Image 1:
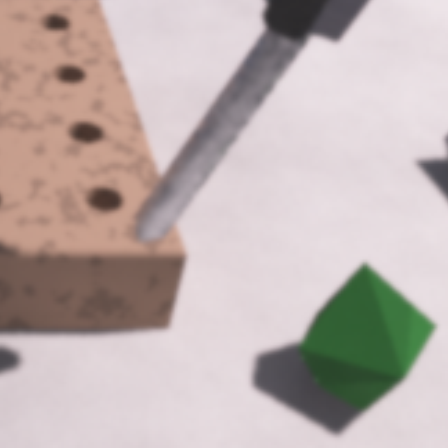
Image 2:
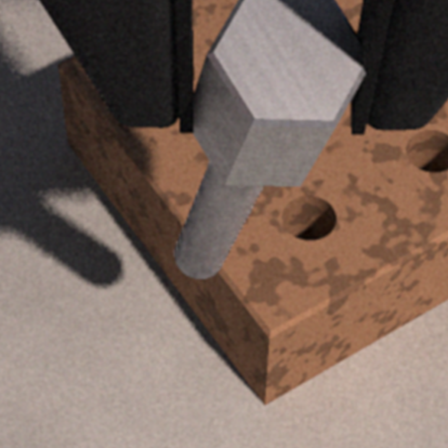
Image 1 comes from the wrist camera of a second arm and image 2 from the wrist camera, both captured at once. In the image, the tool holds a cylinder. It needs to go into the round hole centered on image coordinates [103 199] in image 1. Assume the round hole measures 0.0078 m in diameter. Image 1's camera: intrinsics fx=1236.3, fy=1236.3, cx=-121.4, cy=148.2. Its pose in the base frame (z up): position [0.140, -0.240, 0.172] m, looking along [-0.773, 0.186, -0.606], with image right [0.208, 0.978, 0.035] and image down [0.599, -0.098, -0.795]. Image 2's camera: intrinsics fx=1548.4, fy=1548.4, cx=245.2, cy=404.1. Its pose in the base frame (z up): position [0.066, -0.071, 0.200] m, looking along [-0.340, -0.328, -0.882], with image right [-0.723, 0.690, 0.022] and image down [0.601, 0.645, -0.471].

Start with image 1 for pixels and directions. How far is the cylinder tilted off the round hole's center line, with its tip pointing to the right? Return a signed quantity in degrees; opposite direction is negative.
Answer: -19
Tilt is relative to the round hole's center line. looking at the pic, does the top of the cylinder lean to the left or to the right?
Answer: right
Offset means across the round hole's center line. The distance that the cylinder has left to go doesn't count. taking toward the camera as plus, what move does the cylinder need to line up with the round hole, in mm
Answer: -18.7 mm
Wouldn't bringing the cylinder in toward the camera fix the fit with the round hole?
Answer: No
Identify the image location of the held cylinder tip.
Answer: [140, 238]
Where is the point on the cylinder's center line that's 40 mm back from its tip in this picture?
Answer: [262, 68]
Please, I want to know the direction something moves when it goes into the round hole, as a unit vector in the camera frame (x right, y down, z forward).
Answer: [-0.04, 0.79, 0.61]
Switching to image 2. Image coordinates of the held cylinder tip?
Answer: [195, 262]
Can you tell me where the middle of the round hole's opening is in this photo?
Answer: [309, 218]
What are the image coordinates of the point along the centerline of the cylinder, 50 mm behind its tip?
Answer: [257, 128]
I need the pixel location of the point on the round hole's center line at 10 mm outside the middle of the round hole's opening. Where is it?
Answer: [313, 175]
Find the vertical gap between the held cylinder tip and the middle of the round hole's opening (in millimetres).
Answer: 7.6 mm
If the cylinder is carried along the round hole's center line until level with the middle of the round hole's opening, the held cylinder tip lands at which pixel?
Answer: [196, 293]
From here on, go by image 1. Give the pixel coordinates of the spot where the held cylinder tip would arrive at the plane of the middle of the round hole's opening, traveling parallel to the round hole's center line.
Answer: [133, 270]
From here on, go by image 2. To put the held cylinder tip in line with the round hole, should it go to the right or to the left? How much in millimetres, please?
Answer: right, 15.3 mm
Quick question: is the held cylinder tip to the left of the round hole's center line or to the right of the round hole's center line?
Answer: left
